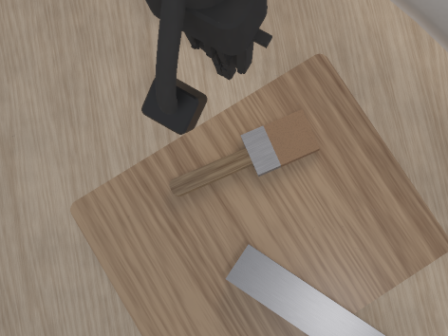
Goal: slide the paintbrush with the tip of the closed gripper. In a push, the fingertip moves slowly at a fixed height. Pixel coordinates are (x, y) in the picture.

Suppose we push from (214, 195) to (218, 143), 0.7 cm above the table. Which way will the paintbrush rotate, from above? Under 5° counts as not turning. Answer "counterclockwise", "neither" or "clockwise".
clockwise

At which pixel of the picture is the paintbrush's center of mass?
(254, 154)
